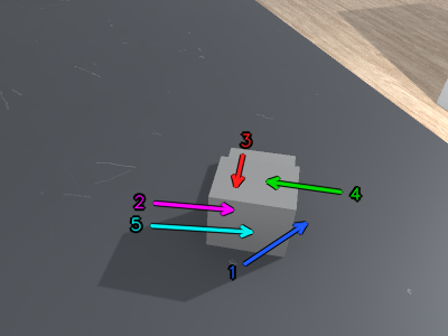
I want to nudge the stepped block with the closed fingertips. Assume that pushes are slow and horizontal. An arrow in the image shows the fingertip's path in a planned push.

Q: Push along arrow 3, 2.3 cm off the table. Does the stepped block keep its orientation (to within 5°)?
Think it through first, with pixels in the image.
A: The push goes from (242, 155) to (236, 185).
In the image, it goes mostly down.
The center of mass is at (254, 197). Projected to the push's height, it's at (255, 186).
The push's line passes left of the center of mass.
Pushing down, left of the center of mass, turns it counterclockwise.
Answer: No
